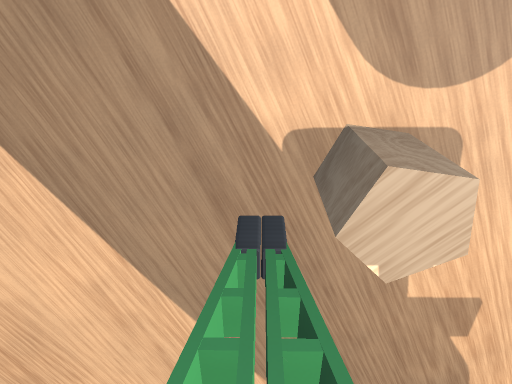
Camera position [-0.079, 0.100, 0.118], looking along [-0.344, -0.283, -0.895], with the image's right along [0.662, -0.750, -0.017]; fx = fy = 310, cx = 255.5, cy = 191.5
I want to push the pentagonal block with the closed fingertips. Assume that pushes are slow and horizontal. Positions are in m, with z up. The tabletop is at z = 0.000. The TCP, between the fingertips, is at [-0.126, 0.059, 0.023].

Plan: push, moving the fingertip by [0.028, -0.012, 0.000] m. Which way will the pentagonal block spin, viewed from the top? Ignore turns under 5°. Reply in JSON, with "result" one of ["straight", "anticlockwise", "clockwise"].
{"result": "clockwise"}

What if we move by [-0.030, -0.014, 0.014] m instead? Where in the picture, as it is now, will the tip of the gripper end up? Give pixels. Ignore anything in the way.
[234, 320]

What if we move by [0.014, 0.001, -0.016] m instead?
[284, 183]
